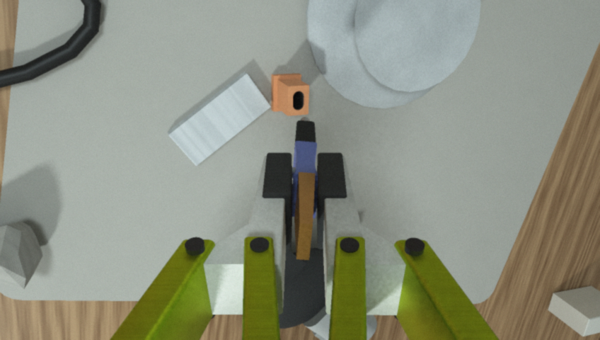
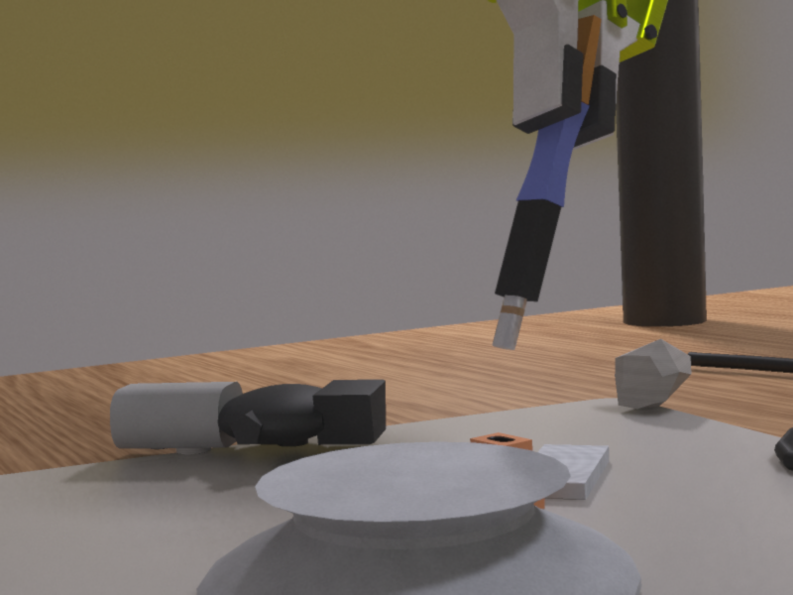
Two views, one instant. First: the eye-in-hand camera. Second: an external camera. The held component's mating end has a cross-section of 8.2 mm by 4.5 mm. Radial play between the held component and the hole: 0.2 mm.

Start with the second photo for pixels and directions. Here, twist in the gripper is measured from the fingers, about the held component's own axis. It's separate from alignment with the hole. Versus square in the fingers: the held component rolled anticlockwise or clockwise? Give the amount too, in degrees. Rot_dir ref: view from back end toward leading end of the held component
Clockwise, 5°
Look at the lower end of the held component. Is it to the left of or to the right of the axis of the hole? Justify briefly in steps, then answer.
Leading end at (503, 347), hole at (500, 439)
Gap along the axis ≈ 25.2 mm
Pushed straight in, it lands at (506, 433)
Its miss has a component of 6.1 px to the right
Scale that way ≈ 3.47 px/mm
Offset = 6.1 / 3.47 = 1.8 mm
Answer: Right
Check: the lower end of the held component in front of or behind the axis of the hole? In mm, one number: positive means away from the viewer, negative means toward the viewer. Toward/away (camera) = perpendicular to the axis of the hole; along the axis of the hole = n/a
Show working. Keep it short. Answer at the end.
The second photo: leading end at (503, 347), hole at (500, 439)
The first photo: leading end at (304, 125), hole at (298, 100)
Let g be the gap along the axis, d the offset away from the second photo's camera, and s the offset to the right in the second photo
s ≈ 1.8 mm
In the second photo it looks 26.2 mm out along the axis: 0.98 g + 0.21 d = 26.2
In the first photo it looks 7.6 mm across the axis (down is positive): 0.99 d - 0.11 s = 7.6
Solving: g = 25.0 mm, d = 7.9 mm
Answer: 7.9
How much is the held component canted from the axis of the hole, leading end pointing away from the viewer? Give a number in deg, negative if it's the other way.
-14
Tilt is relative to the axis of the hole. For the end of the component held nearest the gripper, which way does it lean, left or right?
right
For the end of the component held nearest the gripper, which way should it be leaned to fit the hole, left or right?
left
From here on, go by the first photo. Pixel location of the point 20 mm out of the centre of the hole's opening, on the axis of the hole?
(314, 111)
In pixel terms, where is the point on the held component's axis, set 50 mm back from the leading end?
(304, 166)
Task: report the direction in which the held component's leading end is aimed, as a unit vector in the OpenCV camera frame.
[0.01, -0.36, 0.93]
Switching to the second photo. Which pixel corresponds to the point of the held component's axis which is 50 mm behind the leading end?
(544, 184)
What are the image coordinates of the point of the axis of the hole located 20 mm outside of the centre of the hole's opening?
(498, 369)
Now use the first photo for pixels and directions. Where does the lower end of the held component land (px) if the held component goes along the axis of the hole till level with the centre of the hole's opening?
(285, 111)
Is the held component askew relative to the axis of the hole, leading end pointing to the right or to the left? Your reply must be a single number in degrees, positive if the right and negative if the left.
21
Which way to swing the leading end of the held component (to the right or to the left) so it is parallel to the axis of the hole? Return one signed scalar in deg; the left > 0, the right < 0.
21
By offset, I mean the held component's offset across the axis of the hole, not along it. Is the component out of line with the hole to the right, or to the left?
left
